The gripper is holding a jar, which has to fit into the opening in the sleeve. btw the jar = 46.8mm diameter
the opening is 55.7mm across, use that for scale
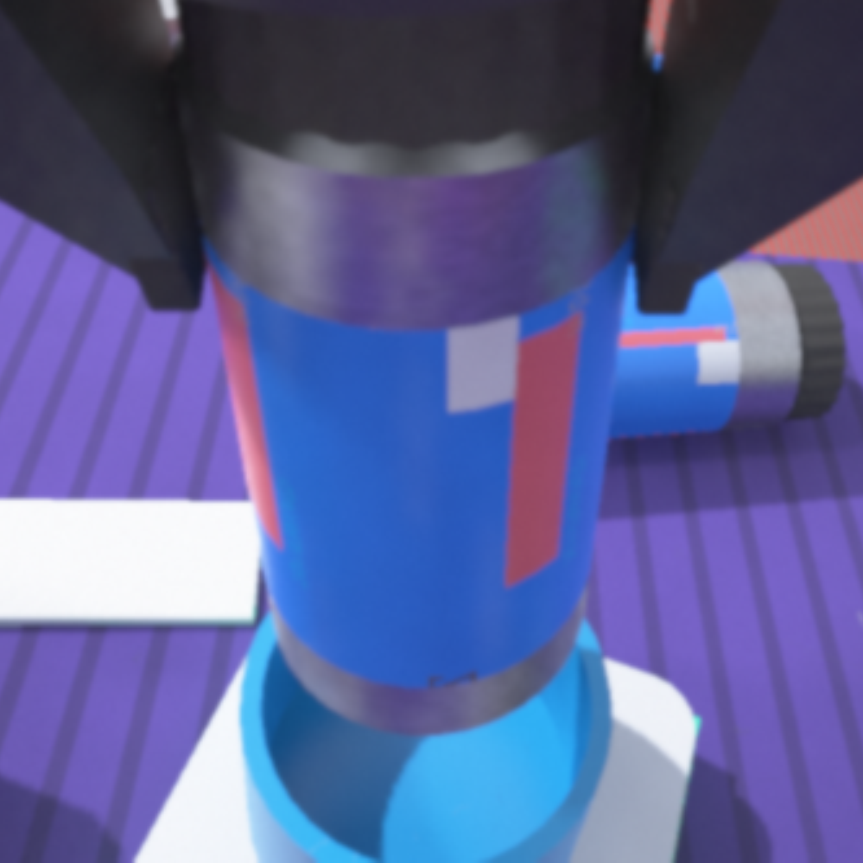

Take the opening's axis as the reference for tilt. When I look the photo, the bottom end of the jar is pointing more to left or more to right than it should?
right
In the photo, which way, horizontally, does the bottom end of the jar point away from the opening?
Right
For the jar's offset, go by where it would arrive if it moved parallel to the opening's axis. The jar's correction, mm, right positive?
1.9 mm
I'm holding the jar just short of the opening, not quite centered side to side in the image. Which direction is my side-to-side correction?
Rightward.
